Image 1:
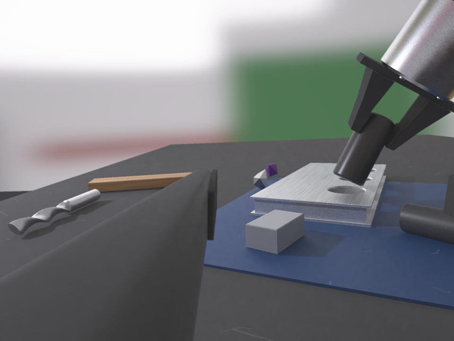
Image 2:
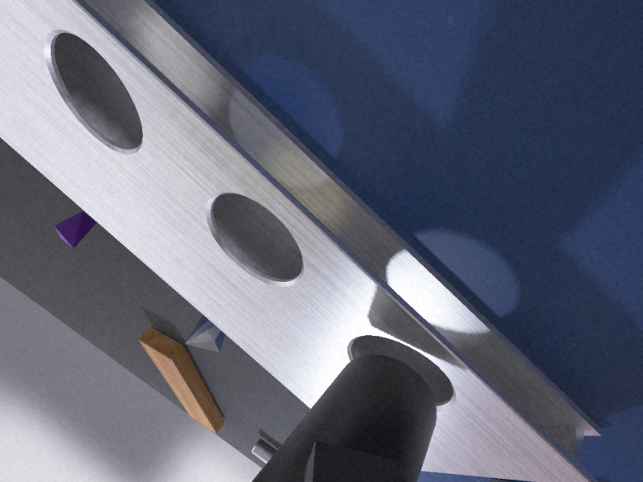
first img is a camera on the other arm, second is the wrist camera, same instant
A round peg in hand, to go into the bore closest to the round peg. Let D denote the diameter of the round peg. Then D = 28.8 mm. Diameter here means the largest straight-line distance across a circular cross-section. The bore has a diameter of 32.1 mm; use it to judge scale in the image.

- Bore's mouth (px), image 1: (346, 189)
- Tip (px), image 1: (347, 179)
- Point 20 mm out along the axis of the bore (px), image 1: (346, 167)
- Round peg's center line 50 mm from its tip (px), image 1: (373, 129)
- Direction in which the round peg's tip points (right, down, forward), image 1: [-0.43, 0.90, 0.10]
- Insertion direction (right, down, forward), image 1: [0.04, 0.99, 0.16]
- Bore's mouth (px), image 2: (397, 374)
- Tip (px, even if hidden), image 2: (385, 399)
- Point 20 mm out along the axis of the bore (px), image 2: (368, 436)
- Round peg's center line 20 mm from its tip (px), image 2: (360, 446)
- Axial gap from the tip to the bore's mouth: 8.9 mm
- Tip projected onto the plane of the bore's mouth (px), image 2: (398, 373)
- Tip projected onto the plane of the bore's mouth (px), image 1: (347, 189)
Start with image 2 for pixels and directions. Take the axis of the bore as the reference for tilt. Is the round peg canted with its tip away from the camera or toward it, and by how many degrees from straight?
Tip away from the camera, 28°
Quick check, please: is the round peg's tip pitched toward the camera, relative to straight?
No
